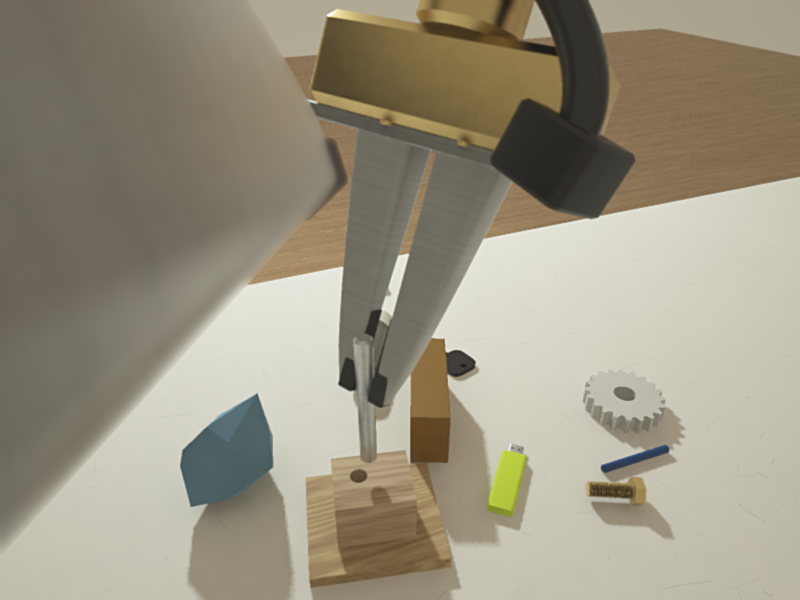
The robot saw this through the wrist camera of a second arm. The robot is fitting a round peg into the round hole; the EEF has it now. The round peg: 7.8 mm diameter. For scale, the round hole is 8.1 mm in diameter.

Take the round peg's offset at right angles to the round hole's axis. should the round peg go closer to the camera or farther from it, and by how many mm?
closer to the camera, 3.0 mm

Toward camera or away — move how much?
3.0 mm toward the camera.

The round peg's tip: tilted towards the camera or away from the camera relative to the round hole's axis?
towards

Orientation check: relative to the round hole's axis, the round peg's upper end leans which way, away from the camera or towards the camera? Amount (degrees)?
away, 2 degrees

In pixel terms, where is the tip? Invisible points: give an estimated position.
[368, 458]

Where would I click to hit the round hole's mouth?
[358, 475]

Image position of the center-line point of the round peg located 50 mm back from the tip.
[364, 370]

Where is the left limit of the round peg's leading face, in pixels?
[362, 458]

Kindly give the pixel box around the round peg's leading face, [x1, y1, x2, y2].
[362, 454, 374, 463]

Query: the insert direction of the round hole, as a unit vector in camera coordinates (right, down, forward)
[0.00, 0.85, 0.53]

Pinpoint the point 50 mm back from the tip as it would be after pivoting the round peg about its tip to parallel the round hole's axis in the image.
[365, 372]
